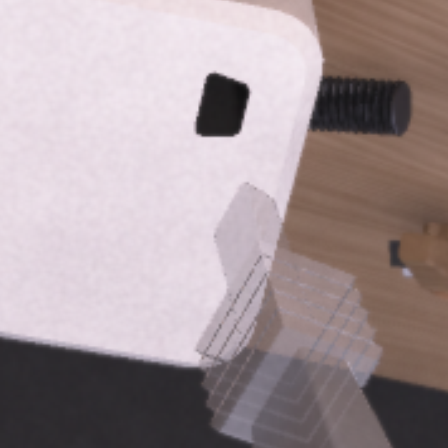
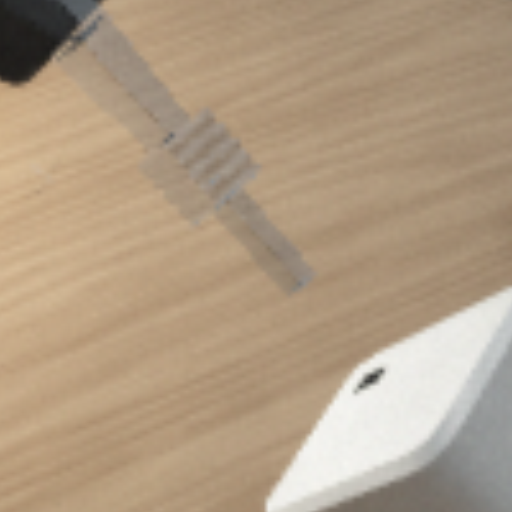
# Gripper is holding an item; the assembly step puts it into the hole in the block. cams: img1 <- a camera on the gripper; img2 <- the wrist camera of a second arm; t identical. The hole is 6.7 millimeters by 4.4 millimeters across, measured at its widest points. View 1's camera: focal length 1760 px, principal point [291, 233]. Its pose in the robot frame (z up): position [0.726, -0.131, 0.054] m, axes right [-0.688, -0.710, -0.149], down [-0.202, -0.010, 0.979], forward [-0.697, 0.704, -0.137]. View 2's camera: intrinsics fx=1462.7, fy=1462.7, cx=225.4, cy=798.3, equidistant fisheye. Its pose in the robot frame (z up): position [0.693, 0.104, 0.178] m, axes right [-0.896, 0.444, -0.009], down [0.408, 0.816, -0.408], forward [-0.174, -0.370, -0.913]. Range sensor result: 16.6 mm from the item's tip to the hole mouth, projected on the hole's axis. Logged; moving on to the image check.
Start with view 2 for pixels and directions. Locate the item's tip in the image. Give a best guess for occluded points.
[302, 283]
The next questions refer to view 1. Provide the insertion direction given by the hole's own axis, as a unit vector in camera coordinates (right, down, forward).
[-0.06, -0.49, 0.87]
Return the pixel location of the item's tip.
[245, 214]
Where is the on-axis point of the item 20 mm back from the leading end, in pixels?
[283, 343]
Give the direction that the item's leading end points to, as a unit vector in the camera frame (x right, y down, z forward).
[-0.17, -0.51, 0.85]
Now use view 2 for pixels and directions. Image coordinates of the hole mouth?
[370, 379]
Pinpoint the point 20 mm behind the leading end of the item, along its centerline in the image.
[205, 175]
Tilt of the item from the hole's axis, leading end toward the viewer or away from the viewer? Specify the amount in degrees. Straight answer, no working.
4.3° toward
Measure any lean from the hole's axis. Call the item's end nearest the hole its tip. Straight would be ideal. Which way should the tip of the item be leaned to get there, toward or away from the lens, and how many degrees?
Away from the lens, 4.3°
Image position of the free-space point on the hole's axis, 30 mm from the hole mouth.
[217, 230]
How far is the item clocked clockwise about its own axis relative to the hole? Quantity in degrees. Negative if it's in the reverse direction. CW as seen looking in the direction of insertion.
14.9
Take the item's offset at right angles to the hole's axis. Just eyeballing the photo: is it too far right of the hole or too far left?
It's too far right.
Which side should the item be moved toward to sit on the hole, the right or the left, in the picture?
left
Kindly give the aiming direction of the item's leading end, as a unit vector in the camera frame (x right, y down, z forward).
[0.66, 0.68, 0.33]
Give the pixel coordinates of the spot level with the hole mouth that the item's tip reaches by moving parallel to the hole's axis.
[384, 365]
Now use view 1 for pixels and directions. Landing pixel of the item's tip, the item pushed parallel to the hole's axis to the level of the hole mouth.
[238, 129]
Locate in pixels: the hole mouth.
[222, 107]
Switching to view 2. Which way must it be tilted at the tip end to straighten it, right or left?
right
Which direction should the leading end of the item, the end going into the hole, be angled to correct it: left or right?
right
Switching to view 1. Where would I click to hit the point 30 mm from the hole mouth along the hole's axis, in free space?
[233, 271]
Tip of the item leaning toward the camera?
Yes
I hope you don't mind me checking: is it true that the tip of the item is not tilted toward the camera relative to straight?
No
